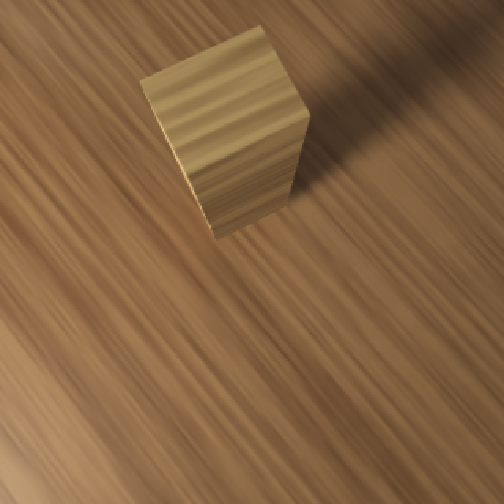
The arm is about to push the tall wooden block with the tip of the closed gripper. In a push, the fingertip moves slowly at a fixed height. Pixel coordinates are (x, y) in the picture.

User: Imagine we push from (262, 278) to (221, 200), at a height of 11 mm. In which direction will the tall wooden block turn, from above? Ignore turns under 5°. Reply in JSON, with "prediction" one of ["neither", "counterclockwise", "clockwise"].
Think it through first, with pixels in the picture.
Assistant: In the picture, it goes mostly up.
The center of mass is at (232, 160). Projected to the push's height, it's at (236, 190).
The push's line passes left of the center of mass.
Pushing up, left of the center of mass, turns it clockwise.
Answer: {"prediction": "clockwise"}
